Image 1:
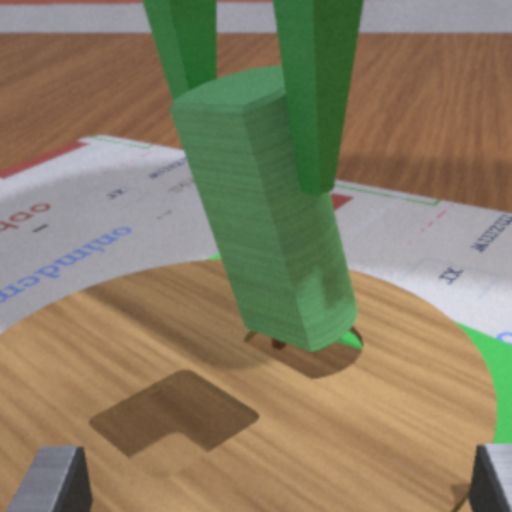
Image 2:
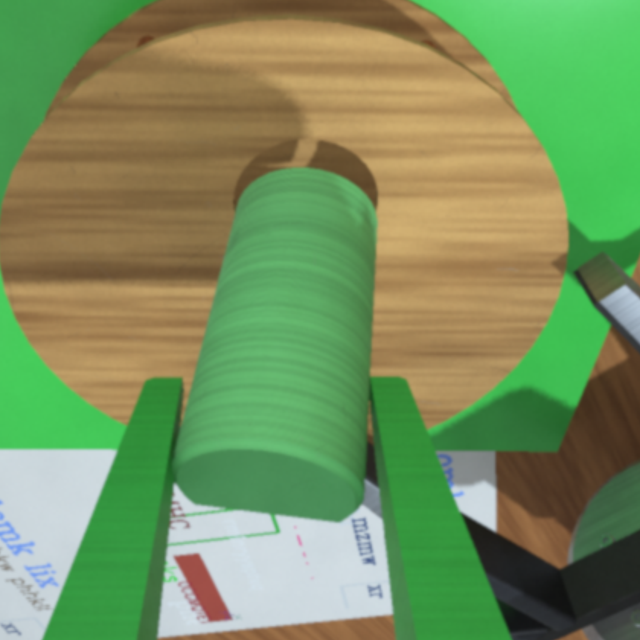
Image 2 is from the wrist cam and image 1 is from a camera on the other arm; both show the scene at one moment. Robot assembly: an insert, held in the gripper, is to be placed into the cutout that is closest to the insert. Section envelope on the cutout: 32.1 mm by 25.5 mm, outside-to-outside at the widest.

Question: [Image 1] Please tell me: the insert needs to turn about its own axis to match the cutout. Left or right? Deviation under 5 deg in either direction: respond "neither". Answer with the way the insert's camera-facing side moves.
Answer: neither
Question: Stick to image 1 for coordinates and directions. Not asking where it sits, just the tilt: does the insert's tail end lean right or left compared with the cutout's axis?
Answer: Left
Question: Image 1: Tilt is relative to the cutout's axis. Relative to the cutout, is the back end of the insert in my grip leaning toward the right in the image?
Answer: No
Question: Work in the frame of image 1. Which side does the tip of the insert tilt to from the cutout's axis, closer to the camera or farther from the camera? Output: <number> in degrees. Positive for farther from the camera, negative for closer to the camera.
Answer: 1
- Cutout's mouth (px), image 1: (302, 344)
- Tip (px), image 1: (301, 325)
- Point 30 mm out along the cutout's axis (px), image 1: (297, 240)
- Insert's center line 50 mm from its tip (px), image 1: (246, 140)
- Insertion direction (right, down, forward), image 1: [0.05, 0.82, 0.57]
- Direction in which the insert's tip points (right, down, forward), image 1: [0.26, 0.79, 0.56]
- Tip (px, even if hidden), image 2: (306, 218)
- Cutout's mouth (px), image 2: (305, 203)
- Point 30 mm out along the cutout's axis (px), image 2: (311, 292)
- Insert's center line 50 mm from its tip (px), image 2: (275, 427)
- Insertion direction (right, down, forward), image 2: [-0.01, -0.61, 0.79]
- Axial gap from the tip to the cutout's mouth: 5.9 mm
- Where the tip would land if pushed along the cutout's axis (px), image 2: (305, 203)
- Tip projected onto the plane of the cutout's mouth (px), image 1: (302, 344)
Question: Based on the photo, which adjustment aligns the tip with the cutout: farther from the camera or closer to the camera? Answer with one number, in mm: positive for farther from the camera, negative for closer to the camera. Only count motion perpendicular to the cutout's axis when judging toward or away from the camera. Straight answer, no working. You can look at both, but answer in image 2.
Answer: 0.0
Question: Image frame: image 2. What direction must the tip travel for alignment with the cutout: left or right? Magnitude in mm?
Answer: 0.0 mm
